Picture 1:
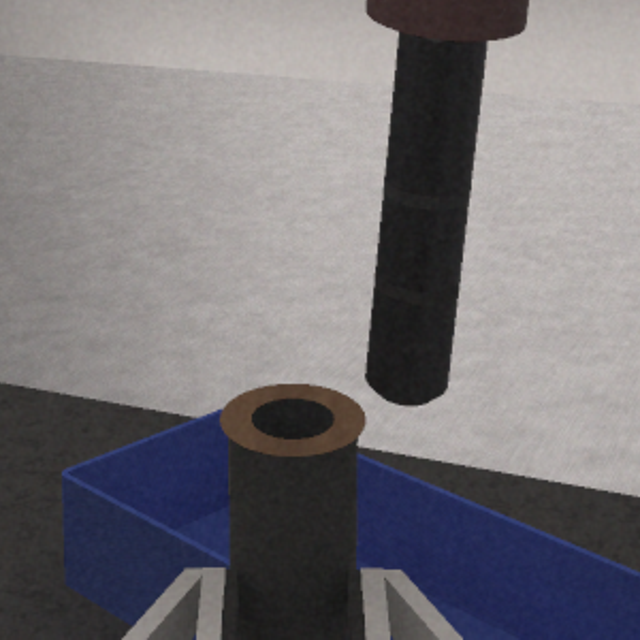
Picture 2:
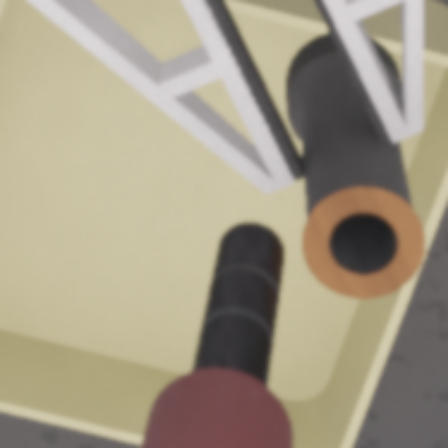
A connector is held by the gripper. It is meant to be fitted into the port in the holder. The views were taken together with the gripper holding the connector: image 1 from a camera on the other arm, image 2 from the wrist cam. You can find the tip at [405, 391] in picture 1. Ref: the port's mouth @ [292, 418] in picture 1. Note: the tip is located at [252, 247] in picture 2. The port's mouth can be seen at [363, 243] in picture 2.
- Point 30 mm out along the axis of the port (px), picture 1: [292, 67]
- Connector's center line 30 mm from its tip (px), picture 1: [445, 16]
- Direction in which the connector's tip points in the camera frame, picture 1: [-0.07, 0.95, 0.29]
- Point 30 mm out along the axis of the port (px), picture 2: [386, 424]
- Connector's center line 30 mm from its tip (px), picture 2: [219, 433]
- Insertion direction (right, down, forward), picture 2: [0.07, -0.26, 0.96]
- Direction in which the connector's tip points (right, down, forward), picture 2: [0.15, -0.25, 0.96]
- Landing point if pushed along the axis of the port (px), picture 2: [252, 216]
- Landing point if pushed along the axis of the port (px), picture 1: [403, 464]
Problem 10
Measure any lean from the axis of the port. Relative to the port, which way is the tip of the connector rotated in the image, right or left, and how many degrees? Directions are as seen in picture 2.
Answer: Right, 5 degrees
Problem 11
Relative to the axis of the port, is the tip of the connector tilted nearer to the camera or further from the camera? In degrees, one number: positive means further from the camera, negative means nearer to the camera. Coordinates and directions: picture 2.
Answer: 1
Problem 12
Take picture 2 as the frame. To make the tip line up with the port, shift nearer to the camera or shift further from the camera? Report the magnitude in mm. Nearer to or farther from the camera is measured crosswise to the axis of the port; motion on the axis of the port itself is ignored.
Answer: Further, 3 mm
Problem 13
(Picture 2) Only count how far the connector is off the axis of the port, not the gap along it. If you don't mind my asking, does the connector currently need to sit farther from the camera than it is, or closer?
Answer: farther
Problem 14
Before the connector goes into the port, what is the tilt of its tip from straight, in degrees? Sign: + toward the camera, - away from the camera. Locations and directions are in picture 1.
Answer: -2°
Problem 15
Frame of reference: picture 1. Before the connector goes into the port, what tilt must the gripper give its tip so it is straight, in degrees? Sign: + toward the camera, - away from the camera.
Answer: +2°
